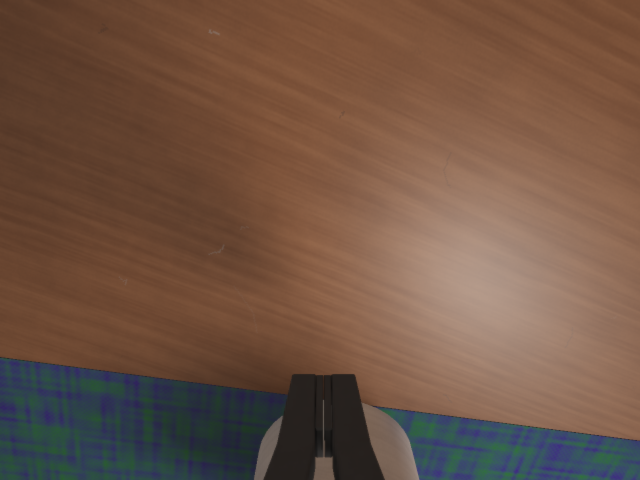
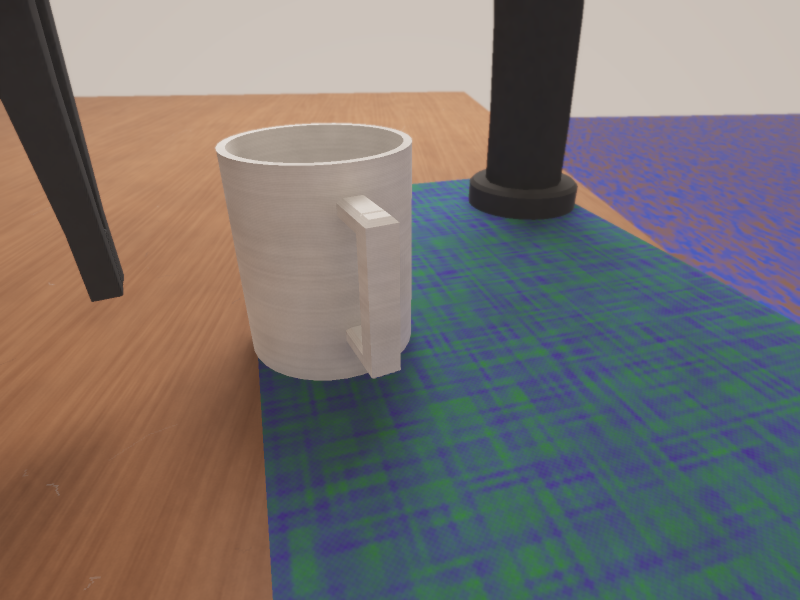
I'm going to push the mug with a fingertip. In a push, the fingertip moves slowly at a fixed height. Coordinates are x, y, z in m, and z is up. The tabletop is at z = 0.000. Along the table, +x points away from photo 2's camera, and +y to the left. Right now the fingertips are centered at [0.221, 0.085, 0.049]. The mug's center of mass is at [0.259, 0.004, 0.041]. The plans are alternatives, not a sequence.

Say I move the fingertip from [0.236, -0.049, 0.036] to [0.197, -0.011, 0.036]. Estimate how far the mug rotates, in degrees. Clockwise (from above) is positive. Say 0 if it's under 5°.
22

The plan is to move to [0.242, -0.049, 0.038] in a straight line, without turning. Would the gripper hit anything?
Yes

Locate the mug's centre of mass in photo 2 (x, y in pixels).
[331, 263]
